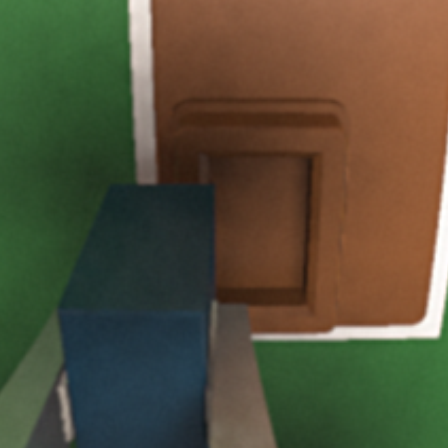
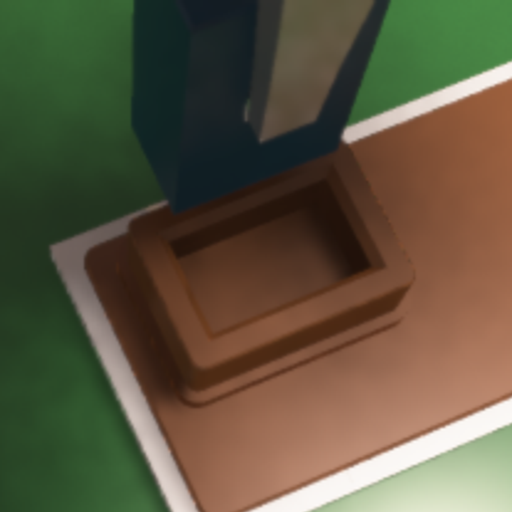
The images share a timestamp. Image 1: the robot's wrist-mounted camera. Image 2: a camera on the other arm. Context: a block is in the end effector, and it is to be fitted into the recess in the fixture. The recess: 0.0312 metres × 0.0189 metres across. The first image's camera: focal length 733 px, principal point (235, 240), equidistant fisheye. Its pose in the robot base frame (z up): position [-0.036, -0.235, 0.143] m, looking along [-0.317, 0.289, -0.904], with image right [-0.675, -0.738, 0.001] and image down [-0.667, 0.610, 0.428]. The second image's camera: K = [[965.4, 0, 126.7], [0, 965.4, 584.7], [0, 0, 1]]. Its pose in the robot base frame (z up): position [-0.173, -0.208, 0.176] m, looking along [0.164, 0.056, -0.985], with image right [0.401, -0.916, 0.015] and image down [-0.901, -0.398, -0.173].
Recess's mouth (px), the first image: (260, 238)
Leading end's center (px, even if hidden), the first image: (165, 261)
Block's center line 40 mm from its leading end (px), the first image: (139, 402)
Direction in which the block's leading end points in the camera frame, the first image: [0.00, -0.44, 0.90]
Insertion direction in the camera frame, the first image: [0.00, -0.43, 0.90]
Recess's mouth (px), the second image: (271, 249)
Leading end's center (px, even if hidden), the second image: (233, 140)
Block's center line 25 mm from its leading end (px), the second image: (253, 31)
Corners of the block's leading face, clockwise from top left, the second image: (135, 129), (290, 69), (332, 151), (175, 213)
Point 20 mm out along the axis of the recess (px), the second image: (292, 183)
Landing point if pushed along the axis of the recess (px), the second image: (228, 170)
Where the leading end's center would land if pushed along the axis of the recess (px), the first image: (169, 241)
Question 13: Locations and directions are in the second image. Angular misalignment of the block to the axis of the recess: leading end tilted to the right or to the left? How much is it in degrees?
Right, 1 degree
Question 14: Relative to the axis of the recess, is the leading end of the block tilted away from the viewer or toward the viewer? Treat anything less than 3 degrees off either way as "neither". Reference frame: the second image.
neither
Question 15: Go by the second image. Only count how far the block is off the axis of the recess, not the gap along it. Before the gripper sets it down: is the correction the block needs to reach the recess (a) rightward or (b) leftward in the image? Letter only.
a
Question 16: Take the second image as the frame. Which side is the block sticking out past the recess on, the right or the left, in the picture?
left
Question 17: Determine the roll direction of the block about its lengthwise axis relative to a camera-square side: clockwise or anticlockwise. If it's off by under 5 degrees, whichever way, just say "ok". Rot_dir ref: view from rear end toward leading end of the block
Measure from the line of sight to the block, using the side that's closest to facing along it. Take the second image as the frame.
Anticlockwise
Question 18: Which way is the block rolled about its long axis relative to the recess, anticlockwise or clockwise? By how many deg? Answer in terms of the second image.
Clockwise, 1 degree
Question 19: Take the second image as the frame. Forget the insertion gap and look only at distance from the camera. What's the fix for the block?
Move it toward the camera.
